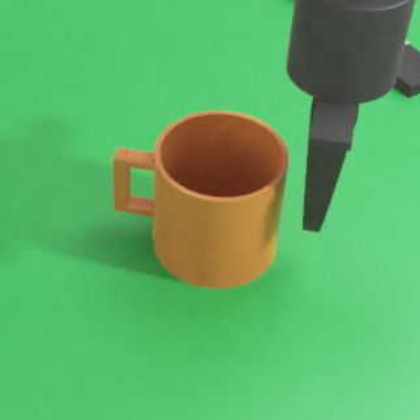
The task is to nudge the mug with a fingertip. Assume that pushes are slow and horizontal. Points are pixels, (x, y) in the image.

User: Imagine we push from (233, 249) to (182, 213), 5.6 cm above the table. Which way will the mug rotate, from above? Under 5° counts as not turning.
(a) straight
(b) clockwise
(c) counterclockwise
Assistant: b
